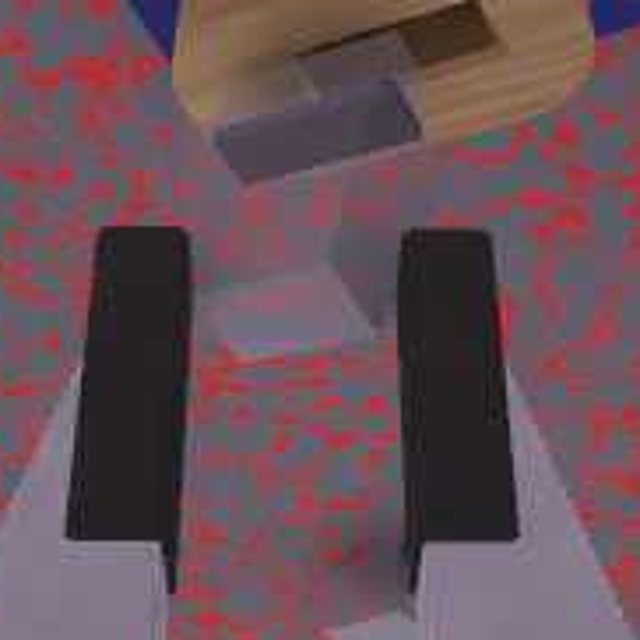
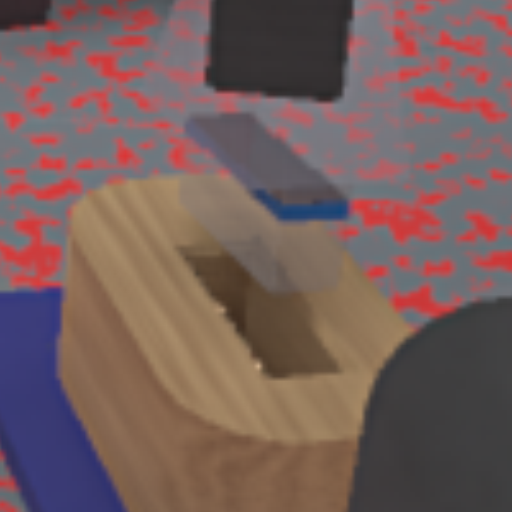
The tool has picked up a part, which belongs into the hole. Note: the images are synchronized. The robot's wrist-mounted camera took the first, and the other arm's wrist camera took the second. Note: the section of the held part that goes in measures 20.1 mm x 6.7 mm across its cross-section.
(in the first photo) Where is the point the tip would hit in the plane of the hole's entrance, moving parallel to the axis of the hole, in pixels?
(327, 62)

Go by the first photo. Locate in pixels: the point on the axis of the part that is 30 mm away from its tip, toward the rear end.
(285, 301)

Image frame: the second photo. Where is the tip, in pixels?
(253, 244)

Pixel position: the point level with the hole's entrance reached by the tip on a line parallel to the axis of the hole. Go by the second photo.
(251, 263)

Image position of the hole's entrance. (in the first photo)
(395, 56)

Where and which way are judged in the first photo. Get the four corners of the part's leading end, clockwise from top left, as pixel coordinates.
(232, 79), (397, 29), (423, 75), (261, 121)

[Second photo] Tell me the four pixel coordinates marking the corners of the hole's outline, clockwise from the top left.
(187, 250), (254, 243), (347, 365), (272, 372)

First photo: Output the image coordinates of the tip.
(326, 77)

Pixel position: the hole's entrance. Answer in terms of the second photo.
(263, 305)

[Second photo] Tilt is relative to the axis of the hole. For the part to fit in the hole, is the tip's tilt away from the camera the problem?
No

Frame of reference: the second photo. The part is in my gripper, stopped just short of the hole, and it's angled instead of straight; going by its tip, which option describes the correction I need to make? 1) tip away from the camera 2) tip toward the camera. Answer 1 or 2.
1

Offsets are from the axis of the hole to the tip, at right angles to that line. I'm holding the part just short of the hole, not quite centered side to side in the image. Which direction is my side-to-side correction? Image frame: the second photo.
Rightward.

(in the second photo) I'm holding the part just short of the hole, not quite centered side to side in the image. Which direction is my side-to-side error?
Leftward.

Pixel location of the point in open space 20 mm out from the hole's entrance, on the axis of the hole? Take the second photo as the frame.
(286, 117)

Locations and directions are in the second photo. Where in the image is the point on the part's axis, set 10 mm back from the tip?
(266, 150)

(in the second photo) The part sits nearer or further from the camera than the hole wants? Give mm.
Further, 7.0 mm.

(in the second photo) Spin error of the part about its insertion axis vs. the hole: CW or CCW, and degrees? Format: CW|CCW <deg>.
CCW 3

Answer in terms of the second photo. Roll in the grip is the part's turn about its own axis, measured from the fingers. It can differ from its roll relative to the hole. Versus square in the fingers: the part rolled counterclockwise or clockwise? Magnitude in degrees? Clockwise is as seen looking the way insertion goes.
Counterclockwise, 28°
